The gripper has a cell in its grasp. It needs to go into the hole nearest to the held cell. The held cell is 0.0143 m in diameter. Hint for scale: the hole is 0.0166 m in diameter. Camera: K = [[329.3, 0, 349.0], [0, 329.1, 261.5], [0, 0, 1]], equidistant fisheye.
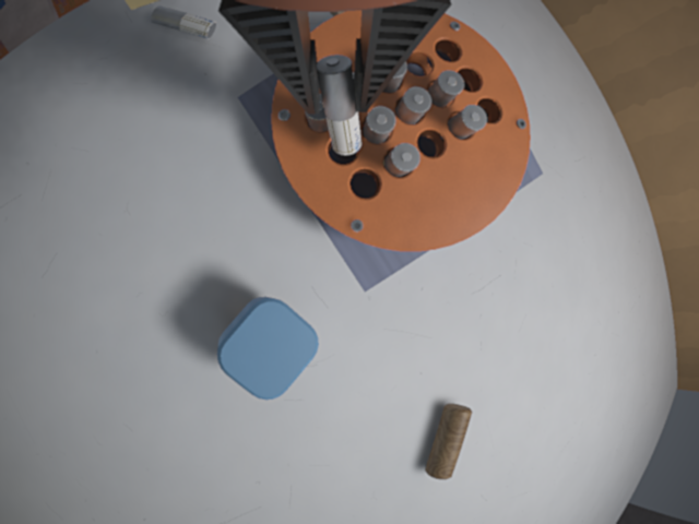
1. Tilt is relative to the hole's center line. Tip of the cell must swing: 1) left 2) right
1
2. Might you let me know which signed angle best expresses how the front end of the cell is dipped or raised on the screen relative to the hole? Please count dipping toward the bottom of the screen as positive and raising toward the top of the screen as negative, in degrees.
+29.7°
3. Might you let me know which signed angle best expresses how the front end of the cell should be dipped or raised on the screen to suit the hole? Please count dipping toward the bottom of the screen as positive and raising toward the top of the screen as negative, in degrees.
-29.7°
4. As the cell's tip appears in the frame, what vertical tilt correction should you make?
Tip tilted up
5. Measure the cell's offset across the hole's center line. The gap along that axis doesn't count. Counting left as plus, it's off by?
-1.9 mm
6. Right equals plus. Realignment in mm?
-1.9 mm
